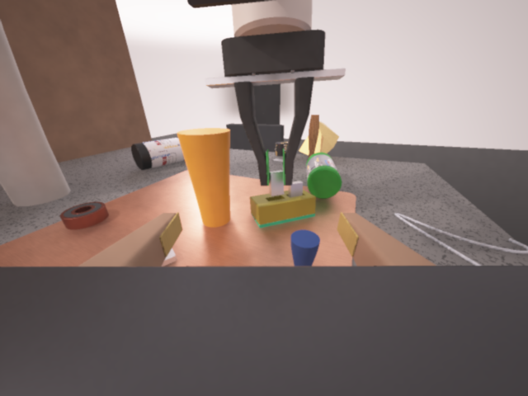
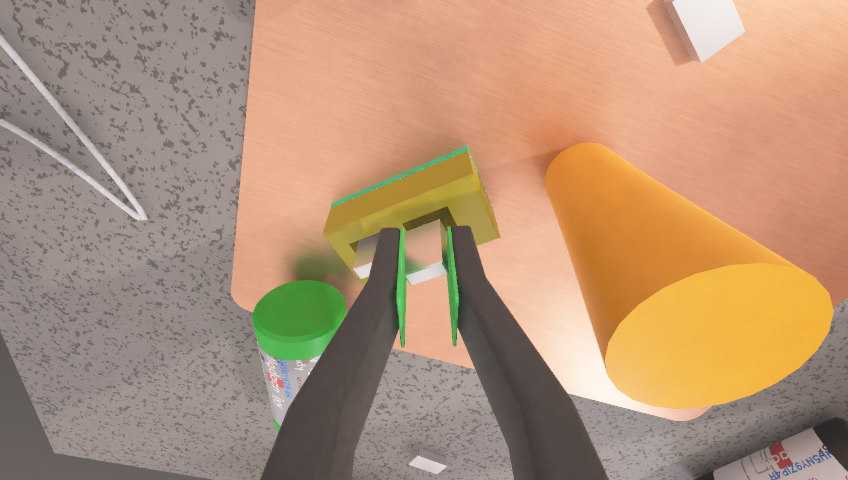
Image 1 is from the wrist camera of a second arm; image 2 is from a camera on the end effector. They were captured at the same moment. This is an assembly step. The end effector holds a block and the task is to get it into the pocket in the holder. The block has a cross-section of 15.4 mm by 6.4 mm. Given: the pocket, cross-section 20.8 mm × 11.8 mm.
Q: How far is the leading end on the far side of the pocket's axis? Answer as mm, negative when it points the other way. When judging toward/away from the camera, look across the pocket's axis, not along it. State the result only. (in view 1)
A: -1

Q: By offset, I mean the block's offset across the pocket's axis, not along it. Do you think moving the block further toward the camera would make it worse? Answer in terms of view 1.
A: Yes

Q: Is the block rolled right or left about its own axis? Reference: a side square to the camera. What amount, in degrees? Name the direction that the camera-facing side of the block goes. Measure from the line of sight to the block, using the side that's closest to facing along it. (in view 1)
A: Unclear from this view: somewhere between 5° right and 40° right. A closer look or another angle would help.

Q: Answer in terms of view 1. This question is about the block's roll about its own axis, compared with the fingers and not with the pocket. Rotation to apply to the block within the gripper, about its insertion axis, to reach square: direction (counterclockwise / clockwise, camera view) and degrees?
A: clockwise, 23°

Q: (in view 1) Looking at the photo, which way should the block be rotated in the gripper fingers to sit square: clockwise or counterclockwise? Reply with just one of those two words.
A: clockwise

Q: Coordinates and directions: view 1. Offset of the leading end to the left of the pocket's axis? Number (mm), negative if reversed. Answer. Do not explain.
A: -2

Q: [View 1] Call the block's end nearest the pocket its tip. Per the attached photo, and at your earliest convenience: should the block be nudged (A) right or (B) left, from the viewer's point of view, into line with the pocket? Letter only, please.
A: B
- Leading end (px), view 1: (276, 194)
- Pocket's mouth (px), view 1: (275, 198)
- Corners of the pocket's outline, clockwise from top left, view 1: (265, 198), (281, 195), (285, 198), (268, 201)
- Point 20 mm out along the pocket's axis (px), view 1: (274, 181)
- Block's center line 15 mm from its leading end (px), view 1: (276, 182)
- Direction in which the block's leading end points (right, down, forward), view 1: [0.04, 0.93, 0.35]
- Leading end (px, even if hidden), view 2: (425, 230)
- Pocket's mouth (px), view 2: (429, 225)
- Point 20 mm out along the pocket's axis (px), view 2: (431, 255)
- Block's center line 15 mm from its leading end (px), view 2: (425, 253)
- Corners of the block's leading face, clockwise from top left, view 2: (407, 231), (438, 219), (443, 229), (412, 240)
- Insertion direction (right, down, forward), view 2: [-0.01, -0.62, 0.79]
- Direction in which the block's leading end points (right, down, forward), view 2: [-0.01, -0.61, 0.79]
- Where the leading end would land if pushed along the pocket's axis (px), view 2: (425, 223)
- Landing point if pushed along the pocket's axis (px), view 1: (276, 198)
